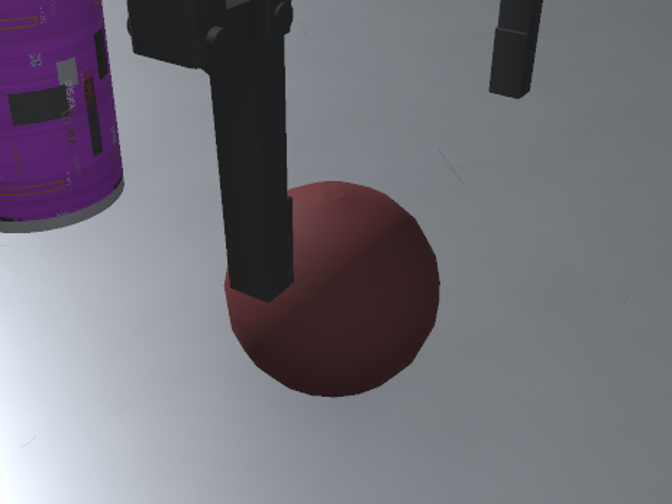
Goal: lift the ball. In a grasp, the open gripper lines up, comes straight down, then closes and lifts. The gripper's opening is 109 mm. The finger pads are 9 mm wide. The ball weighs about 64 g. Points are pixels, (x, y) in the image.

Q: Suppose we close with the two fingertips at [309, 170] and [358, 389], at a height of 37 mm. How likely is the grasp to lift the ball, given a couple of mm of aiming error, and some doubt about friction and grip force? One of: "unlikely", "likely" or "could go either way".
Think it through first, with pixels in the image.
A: Way in: clear.
The fingers overlap it by 22 mm from their tips.
Width at the pads: 56 mm
Once gripped, the pads press on it about 10° from head-on.
Weight: about 64 g
Center of mass: [332, 288], 1 mm horizontally from the middle of where it's gripped
The pads can hold that.
Answer: likely
